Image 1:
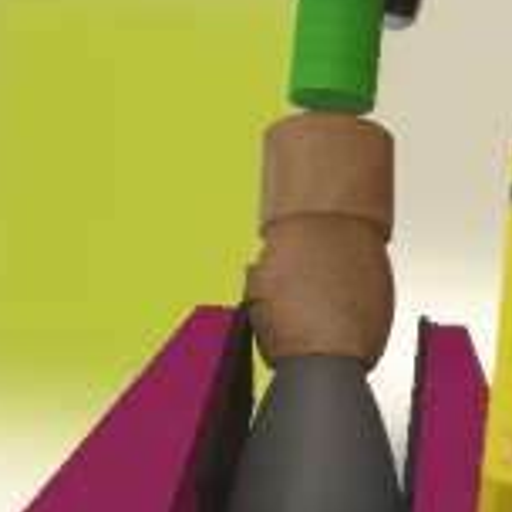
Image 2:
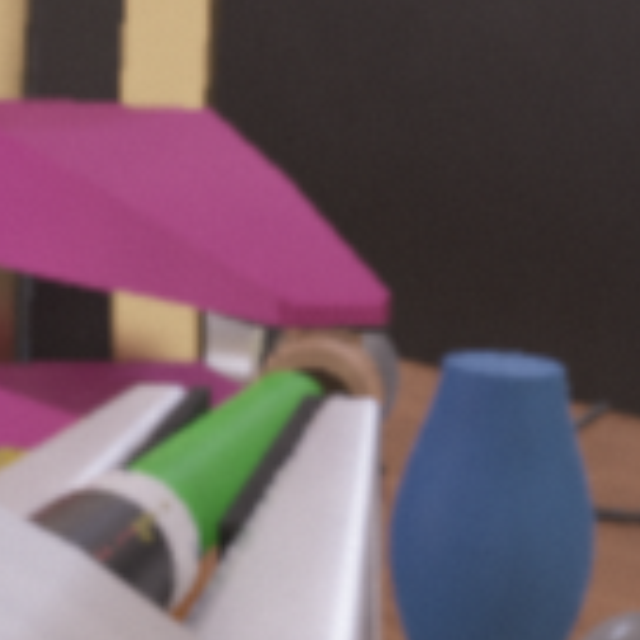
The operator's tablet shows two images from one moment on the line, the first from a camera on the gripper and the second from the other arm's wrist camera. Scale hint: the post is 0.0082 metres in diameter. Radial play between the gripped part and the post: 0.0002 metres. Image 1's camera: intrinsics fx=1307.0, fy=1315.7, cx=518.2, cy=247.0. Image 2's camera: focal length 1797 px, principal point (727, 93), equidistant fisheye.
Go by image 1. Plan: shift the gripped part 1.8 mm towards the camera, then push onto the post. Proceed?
Not yet. Swing the gripped part's back end 3.4° left and 7.6° away from the camera, pivoting on its leading end. Then make that move, and slide it straight on.
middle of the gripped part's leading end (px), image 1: (329, 138)
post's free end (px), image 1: (331, 102)
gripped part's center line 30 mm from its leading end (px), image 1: (317, 456)
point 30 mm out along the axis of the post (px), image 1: (298, 426)
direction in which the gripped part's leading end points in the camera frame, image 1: [-0.01, -0.95, 0.32]
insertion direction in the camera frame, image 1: [0.07, -0.98, 0.21]
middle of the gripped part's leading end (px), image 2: (311, 410)
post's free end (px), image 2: (287, 414)
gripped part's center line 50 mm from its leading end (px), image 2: (336, 371)
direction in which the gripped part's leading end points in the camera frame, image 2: [0.17, -0.08, -0.98]
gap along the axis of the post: 2.9 mm
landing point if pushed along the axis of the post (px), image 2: (306, 415)
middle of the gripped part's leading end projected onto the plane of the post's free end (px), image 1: (332, 108)
